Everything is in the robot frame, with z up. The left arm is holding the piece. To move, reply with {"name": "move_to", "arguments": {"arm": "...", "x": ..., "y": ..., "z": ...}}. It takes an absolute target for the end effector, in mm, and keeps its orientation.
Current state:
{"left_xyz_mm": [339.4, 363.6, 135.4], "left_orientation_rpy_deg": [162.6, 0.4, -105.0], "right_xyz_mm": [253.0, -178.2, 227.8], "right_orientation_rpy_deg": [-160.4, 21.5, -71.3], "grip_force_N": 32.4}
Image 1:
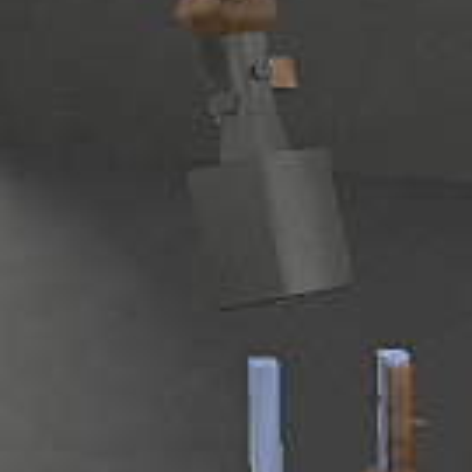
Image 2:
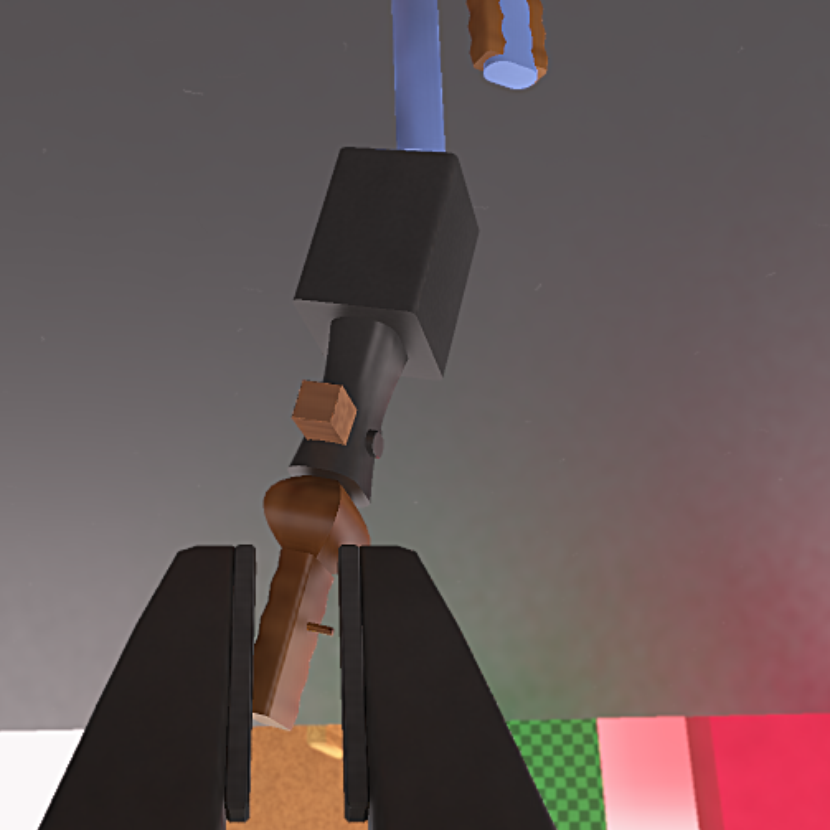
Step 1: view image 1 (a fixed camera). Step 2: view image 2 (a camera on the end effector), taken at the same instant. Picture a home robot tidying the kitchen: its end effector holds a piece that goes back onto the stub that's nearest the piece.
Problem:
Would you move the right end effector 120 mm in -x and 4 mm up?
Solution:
{"name": "move_to", "arguments": {"arm": "right", "x": 133.0, "y": -178.2, "z": 231.8}}
